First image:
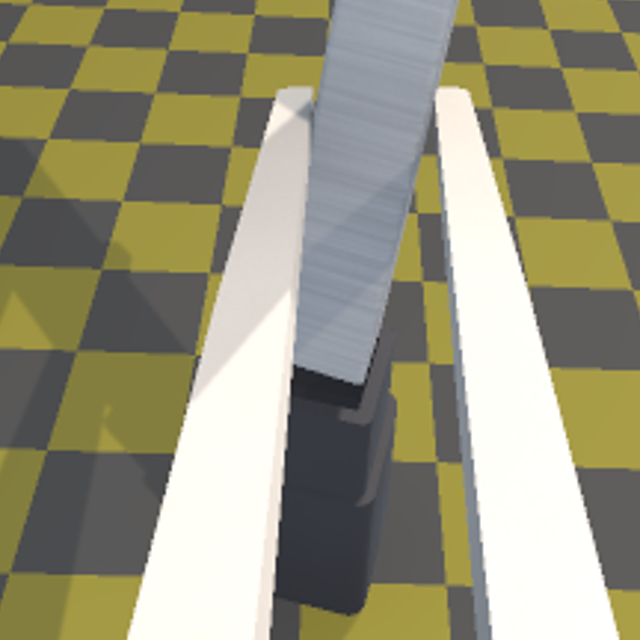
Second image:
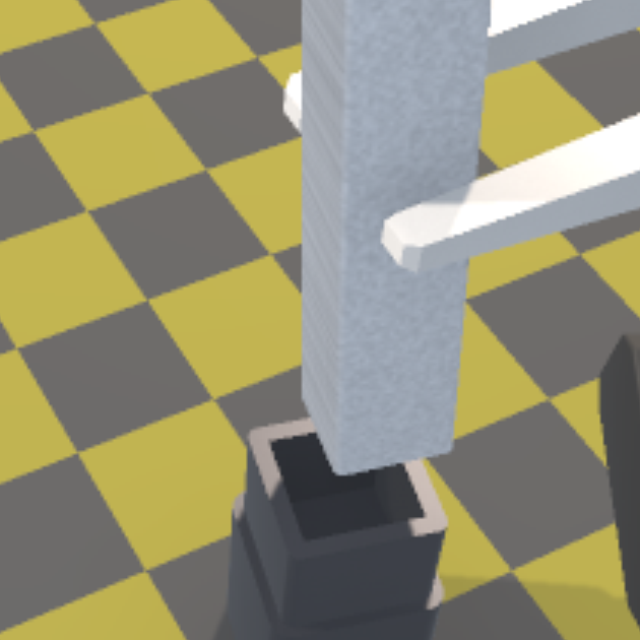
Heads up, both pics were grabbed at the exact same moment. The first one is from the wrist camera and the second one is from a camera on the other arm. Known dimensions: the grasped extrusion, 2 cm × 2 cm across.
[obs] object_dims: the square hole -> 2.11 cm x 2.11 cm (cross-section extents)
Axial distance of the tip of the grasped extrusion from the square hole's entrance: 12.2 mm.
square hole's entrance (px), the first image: (322, 362)
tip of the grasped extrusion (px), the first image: (326, 336)
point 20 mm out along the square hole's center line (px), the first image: (326, 289)
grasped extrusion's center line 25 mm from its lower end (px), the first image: (347, 240)
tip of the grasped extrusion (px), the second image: (375, 420)
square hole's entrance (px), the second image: (345, 478)
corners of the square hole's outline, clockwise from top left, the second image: (268, 441), (385, 418), (426, 516), (304, 541)
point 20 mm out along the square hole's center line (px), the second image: (356, 403)
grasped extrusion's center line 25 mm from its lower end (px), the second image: (380, 308)
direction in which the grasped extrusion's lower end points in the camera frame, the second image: [0.06, 0.75, 0.66]
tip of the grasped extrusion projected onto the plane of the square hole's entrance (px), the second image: (368, 465)
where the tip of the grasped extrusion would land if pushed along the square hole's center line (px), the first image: (324, 379)

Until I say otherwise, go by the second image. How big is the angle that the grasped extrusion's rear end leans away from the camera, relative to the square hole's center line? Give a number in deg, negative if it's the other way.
5

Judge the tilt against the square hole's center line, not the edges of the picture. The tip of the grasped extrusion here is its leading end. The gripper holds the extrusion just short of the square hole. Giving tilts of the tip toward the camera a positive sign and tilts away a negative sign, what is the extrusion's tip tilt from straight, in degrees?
+5°

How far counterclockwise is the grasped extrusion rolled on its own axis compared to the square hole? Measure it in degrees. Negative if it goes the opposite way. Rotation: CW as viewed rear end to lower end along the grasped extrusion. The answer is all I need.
0

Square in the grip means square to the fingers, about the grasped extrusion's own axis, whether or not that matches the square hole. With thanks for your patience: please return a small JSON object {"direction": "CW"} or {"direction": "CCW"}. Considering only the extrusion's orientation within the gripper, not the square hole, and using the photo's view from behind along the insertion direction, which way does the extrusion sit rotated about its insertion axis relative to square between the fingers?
{"direction": "CW"}

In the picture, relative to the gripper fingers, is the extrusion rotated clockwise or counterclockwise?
It's rotated clockwise.

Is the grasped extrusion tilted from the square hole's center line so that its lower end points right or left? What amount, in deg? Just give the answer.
4 degrees right

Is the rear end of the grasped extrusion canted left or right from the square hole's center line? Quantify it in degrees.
4 degrees left

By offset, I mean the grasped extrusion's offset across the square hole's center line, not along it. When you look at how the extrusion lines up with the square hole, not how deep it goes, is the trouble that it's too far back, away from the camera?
Yes
